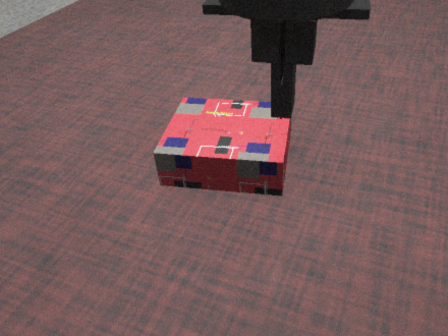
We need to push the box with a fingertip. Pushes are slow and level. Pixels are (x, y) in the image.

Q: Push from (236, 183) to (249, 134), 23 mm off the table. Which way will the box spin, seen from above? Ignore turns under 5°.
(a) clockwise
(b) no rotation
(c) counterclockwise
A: c
